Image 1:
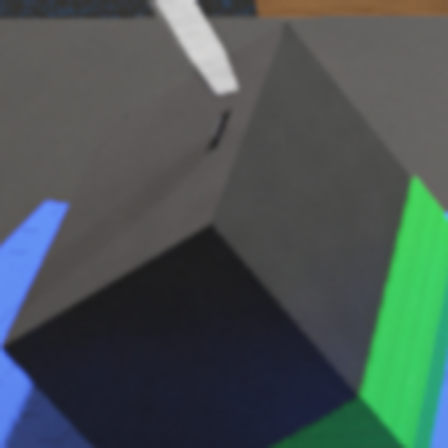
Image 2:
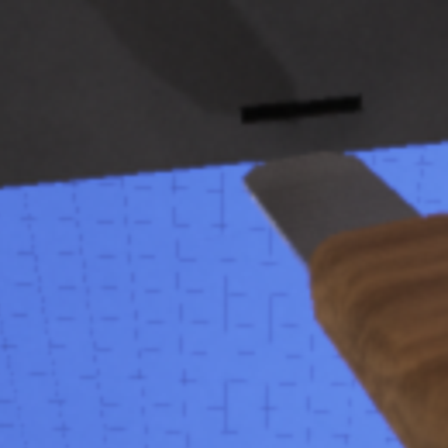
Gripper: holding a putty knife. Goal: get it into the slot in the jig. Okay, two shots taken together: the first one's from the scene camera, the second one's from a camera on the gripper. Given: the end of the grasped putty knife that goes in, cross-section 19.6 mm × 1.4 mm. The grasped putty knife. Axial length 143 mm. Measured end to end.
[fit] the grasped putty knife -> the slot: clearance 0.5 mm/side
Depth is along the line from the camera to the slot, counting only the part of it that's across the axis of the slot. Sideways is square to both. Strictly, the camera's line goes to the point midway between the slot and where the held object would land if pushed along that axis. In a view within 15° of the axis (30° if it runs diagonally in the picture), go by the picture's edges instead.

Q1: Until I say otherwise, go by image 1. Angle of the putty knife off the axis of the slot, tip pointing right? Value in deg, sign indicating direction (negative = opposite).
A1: -9
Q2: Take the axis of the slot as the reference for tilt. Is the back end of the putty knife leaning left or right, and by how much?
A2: Right, 9°
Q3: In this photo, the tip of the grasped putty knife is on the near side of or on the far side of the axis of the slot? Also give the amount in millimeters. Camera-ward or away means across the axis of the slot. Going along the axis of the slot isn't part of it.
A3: 5 mm to the near side
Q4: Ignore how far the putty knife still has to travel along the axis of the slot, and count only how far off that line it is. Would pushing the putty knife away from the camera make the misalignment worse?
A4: No
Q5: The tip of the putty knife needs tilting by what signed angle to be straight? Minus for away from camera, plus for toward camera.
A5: -16°
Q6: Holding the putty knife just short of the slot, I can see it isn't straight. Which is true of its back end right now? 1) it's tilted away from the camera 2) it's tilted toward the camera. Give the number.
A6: 1
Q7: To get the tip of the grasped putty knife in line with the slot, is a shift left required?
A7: yes
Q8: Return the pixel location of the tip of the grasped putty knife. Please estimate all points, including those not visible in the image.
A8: (226, 92)
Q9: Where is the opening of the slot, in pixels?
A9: (218, 130)
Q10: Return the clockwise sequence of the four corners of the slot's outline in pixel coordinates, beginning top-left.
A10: (221, 114), (230, 109), (215, 147), (206, 153)
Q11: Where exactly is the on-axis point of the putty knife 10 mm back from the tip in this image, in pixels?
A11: (197, 45)
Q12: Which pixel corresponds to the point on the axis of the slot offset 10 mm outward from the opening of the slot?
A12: (183, 89)
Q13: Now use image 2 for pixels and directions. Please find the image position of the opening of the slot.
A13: (300, 109)
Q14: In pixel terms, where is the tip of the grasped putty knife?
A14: (289, 159)
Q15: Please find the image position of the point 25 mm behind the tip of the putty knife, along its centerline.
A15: (325, 198)
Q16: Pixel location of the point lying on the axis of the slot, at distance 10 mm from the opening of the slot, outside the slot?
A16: (294, 120)
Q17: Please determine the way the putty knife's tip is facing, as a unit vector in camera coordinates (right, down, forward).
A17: [-0.29, -0.39, 0.87]
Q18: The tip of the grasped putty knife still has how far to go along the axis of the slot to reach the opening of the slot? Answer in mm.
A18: 6 mm
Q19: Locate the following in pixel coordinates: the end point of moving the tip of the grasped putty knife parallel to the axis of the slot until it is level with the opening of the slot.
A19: (293, 152)
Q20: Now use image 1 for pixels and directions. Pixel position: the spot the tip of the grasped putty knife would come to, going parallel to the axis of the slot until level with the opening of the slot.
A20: (246, 117)
